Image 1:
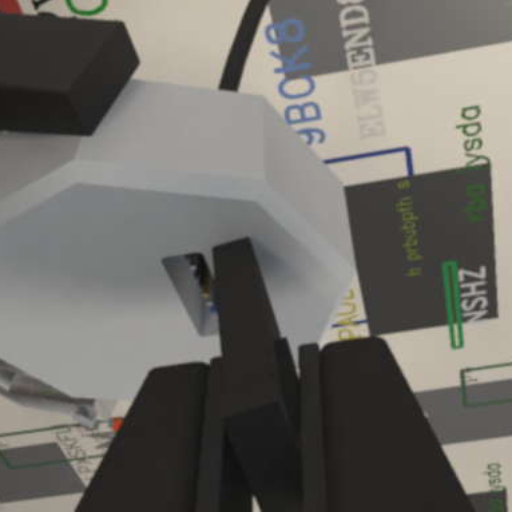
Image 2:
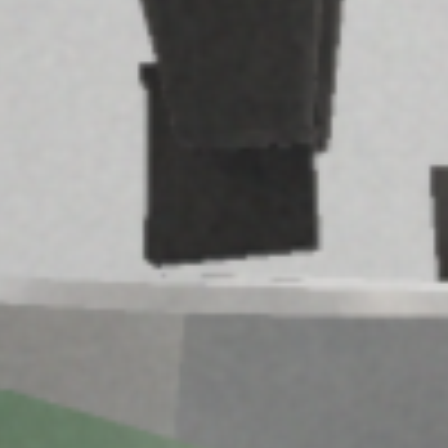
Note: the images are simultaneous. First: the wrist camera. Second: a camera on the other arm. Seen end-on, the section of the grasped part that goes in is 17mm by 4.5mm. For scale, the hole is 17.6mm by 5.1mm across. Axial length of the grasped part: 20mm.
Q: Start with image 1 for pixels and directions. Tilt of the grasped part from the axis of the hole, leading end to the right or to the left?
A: Left

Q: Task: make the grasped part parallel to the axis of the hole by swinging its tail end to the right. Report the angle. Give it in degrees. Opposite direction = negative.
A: -7

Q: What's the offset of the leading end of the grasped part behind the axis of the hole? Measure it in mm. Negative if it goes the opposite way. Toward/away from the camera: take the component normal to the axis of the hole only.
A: -4

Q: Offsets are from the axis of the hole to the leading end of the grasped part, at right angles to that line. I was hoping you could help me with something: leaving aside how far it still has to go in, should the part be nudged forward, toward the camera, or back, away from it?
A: back

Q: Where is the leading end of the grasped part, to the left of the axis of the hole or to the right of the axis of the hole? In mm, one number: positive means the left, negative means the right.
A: -6

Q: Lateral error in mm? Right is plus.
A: 6 mm

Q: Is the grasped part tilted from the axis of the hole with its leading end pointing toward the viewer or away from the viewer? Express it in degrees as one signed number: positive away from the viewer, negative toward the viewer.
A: 10

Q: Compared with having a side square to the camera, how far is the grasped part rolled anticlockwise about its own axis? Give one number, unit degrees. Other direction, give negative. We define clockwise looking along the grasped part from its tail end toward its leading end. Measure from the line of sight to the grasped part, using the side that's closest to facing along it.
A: 8
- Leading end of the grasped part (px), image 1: (247, 290)
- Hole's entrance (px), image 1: (200, 297)
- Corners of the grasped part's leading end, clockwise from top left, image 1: (210, 245), (249, 234), (280, 331), (245, 342)
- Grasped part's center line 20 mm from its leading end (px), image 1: (272, 465)
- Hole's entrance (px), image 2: (248, 277)
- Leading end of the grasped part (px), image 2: (234, 256)
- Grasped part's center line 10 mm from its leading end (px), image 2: (232, 158)
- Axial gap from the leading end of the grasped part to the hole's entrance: 2 mm
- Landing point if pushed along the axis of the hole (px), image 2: (232, 275)
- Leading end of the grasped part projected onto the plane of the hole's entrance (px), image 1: (247, 277)

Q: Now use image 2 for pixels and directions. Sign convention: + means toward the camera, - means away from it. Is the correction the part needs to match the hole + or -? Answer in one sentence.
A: The correction is +.

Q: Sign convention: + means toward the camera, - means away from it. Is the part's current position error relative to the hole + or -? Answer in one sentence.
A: The error is -.
